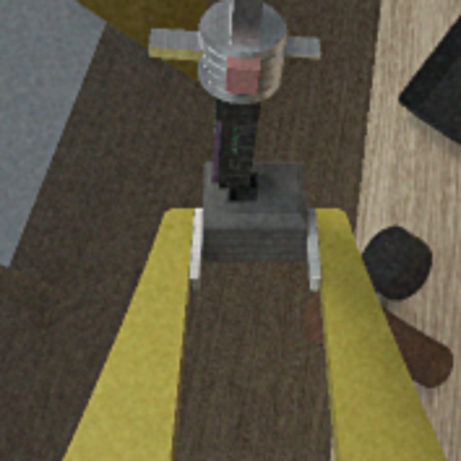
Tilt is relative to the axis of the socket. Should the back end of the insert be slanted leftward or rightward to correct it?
It should be slanted leftward.
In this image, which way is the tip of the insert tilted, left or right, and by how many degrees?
Left, 6 degrees
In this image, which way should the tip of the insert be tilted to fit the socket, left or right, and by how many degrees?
Right, 6 degrees
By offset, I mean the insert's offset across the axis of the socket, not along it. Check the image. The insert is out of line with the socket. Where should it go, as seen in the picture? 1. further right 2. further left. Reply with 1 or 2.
1
